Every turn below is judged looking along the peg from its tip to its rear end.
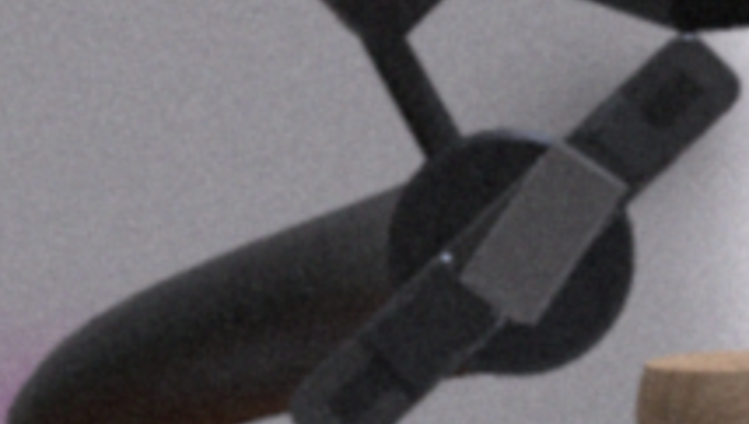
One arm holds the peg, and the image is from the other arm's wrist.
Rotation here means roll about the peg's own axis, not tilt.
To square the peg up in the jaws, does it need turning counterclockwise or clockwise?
clockwise
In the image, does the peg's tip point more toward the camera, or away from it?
toward
